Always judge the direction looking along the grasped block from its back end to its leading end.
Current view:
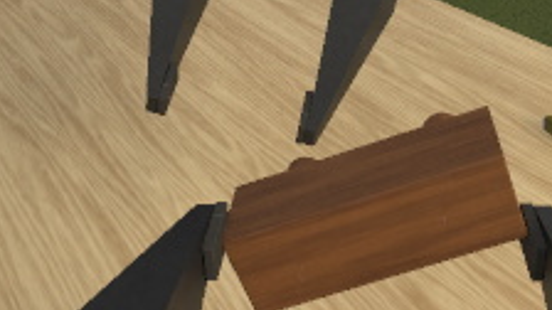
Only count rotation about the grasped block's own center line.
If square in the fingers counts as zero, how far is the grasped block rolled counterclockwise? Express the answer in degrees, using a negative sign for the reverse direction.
19.8

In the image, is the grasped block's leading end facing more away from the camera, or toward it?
away

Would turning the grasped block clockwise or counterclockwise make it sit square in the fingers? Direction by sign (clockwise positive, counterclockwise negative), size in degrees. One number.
19.8
